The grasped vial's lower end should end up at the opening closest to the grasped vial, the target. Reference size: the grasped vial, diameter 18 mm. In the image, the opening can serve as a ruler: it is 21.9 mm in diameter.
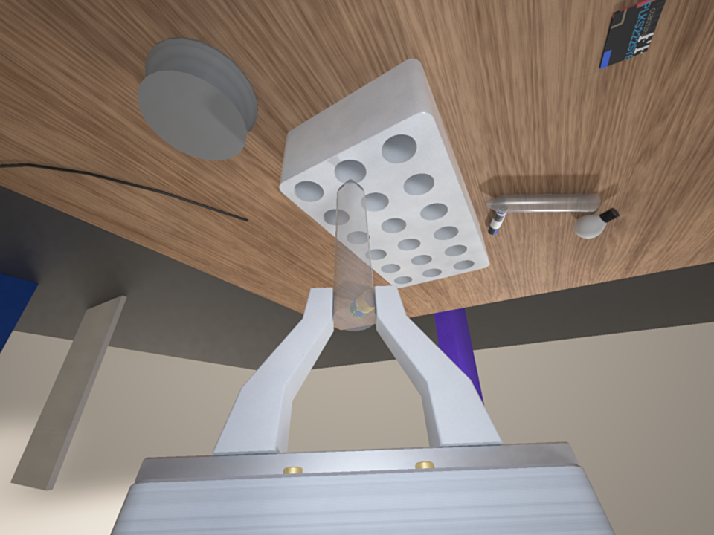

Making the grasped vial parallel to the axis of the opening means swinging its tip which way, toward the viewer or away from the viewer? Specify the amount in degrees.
16 degrees toward
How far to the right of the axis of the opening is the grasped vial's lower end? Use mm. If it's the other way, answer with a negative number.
0
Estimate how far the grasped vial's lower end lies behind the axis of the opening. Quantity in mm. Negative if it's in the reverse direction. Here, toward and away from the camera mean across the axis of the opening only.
4
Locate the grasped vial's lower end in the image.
(350,182)
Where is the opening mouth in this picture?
(350,172)
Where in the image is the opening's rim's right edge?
(366,172)
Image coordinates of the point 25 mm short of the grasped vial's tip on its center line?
(351,202)
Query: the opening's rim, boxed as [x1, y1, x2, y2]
[334, 159, 366, 184]
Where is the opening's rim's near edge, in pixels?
(350,159)
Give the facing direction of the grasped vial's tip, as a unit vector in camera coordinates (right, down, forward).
[-0.03, -0.72, 0.70]
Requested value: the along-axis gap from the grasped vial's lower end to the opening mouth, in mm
5
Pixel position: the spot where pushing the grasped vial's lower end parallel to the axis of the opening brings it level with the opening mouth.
(350,177)
